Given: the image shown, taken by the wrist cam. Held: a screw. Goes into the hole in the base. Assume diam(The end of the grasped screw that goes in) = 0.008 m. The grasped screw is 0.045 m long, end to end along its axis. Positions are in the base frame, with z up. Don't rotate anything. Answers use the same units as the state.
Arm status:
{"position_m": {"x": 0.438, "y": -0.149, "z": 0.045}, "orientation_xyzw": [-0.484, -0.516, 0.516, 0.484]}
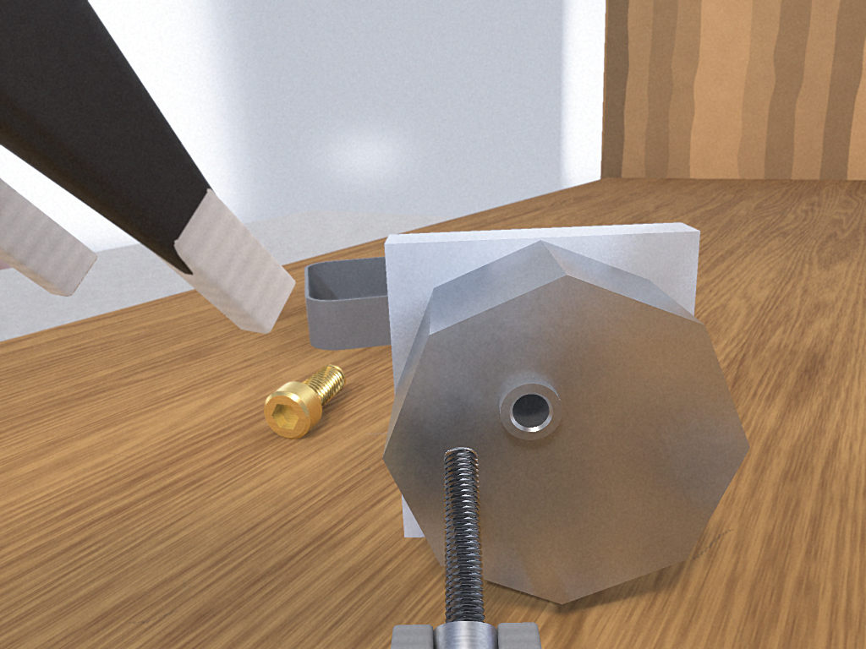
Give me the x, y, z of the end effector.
{"x": 0.438, "y": -0.149, "z": 0.045}

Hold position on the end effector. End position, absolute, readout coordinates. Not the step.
{"x": 0.438, "y": -0.149, "z": 0.045}
